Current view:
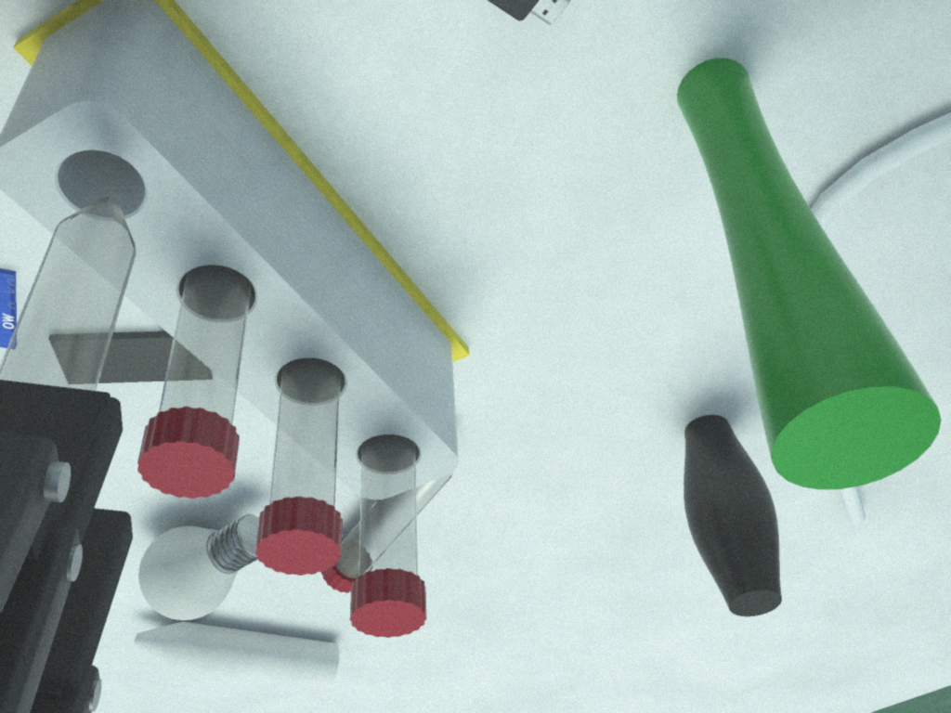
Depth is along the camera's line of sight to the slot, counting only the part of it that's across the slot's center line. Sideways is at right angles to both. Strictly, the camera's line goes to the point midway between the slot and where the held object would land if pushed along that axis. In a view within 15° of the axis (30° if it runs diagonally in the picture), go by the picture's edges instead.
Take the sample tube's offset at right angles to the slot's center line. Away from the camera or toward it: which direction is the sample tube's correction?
Away from the camera.
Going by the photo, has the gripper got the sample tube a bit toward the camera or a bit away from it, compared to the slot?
A bit toward the camera, 4.6 mm.
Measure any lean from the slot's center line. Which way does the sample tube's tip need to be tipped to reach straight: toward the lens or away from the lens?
Toward the lens, by 3°.
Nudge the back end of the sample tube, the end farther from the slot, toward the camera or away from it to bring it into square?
Away from it
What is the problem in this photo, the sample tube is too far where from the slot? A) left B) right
B
